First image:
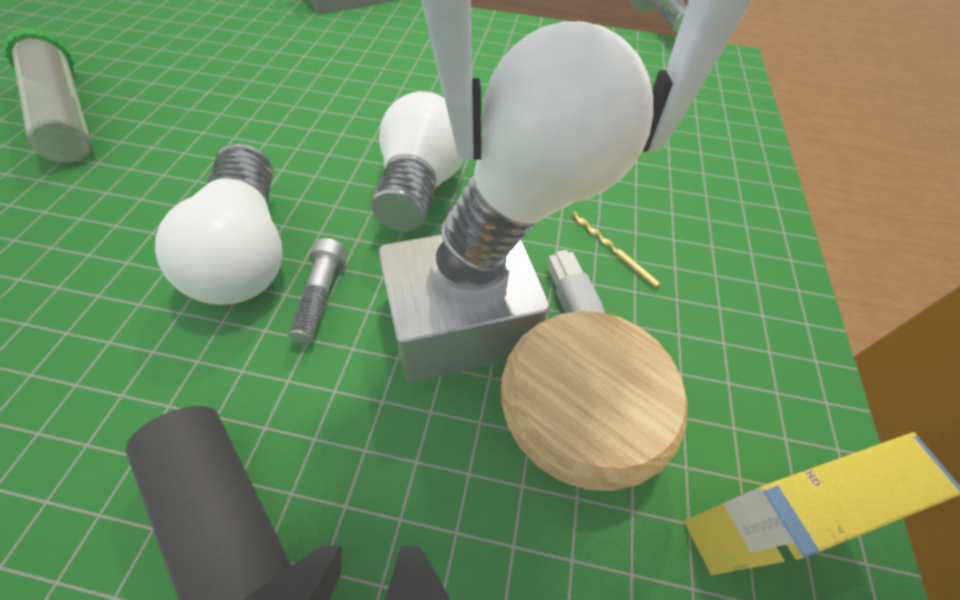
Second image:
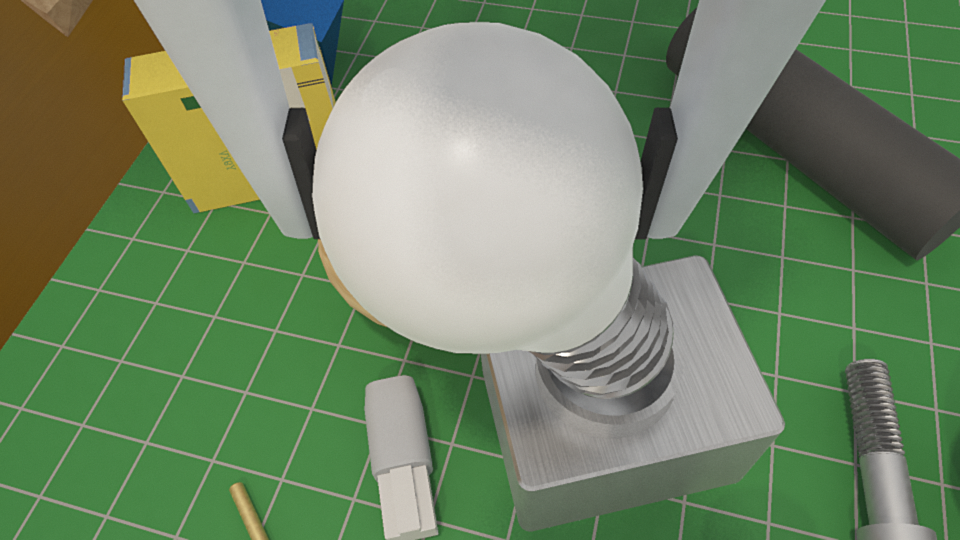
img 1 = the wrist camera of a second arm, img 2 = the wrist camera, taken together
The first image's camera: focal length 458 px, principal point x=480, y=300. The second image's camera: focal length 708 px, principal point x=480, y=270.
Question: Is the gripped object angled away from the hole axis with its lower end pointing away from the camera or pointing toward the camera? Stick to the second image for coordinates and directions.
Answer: away

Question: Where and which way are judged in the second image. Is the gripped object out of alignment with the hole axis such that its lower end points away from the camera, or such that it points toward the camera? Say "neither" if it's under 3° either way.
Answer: away

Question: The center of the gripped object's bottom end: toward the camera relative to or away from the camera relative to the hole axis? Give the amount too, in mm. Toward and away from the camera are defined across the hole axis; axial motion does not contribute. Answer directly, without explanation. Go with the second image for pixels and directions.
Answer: toward, 0.3 mm

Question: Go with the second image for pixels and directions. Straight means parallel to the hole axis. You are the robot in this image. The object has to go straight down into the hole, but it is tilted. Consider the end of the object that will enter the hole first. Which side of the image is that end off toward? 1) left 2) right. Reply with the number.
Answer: 2

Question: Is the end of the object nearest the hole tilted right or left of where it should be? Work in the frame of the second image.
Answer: right
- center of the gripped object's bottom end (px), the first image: x=472, y=243
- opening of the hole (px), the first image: x=471, y=257
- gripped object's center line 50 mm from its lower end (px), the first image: x=554, y=132
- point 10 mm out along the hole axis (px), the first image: x=472, y=238
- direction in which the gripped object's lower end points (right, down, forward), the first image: [-0.48, 0.55, 0.68]
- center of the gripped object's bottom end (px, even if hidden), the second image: x=612, y=340
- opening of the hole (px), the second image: x=609, y=355
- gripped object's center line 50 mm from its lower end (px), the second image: x=493, y=209
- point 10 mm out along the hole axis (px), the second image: x=614, y=332
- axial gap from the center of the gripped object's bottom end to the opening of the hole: 7.2 mm
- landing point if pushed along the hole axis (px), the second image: x=608, y=356
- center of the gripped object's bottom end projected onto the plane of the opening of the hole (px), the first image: x=471, y=256
